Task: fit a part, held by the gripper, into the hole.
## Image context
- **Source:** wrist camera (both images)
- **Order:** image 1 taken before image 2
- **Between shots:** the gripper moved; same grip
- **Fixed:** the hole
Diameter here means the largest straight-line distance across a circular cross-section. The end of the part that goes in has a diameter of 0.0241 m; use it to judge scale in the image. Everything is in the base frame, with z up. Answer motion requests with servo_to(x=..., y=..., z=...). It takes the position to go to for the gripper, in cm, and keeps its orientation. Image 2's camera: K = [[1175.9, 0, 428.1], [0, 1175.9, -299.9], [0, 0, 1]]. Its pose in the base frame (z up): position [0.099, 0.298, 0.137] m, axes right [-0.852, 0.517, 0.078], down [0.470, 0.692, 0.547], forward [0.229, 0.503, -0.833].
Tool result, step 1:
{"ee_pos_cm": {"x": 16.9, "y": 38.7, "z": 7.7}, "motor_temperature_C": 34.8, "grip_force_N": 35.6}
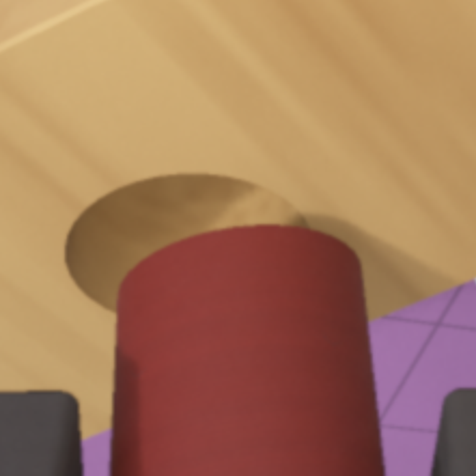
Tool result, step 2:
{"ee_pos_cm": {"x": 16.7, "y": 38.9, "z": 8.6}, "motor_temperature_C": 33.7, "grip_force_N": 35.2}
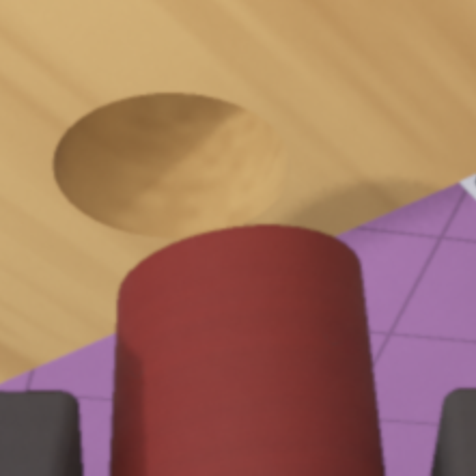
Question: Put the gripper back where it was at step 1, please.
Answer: servo_to(x=16.9, y=38.7, z=7.7)
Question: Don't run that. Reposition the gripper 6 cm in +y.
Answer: servo_to(x=16.7, y=44.9, z=8.6)
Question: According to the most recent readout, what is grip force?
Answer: 35.2 N
